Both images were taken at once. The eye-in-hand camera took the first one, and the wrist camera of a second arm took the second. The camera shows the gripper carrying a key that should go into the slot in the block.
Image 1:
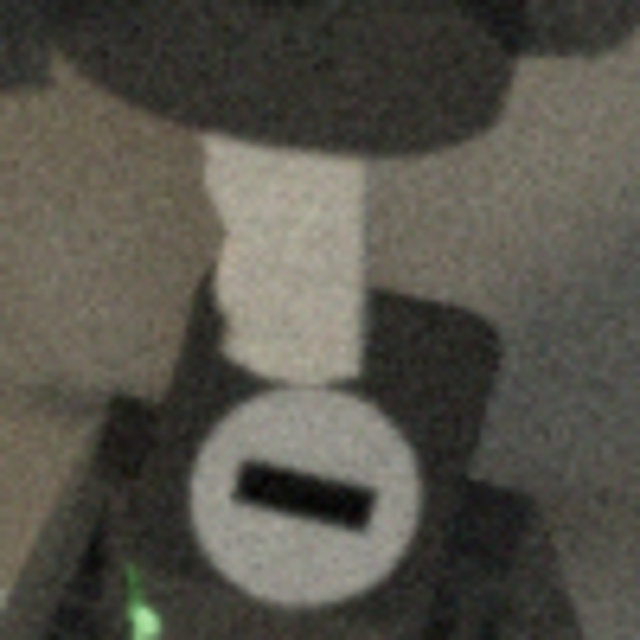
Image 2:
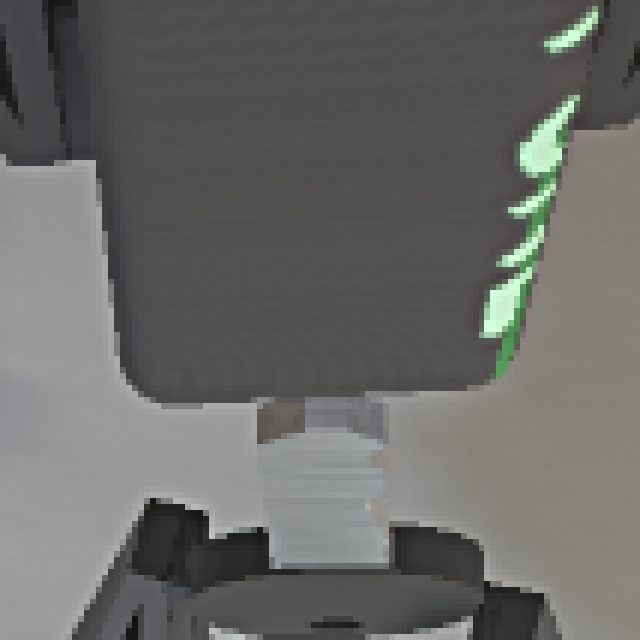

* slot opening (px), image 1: [304, 495]
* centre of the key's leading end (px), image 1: [289, 361]
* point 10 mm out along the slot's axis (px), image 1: [309, 448]
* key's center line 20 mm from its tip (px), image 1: [285, 220]
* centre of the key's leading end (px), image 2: [325, 410]
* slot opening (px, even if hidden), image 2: [305, 255]
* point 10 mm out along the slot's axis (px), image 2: [302, 323]
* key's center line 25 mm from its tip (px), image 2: [331, 519]
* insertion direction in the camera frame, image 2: [-0.12, -0.18, -0.98]
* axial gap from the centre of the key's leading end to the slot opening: 25.2 mm
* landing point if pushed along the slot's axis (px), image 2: [337, 252]
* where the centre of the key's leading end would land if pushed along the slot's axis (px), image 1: [280, 488]

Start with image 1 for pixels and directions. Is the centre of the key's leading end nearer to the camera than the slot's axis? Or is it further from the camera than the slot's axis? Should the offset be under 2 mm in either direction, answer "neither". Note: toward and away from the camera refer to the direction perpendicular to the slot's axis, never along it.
neither

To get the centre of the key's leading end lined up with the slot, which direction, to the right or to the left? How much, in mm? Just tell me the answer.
1.5 mm right

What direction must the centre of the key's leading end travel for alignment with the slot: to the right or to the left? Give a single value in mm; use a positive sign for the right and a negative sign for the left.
1.5

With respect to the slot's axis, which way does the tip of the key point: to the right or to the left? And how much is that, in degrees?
2° right

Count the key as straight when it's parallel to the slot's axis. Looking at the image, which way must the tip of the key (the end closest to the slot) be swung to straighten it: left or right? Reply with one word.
left

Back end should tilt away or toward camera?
toward

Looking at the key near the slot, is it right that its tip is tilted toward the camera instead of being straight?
Yes

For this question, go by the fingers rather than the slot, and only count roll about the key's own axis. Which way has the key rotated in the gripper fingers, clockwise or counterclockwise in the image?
Clockwise

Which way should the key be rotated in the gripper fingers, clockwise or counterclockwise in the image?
Counterclockwise

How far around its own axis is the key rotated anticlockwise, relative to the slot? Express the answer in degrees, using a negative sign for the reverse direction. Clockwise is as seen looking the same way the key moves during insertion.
2
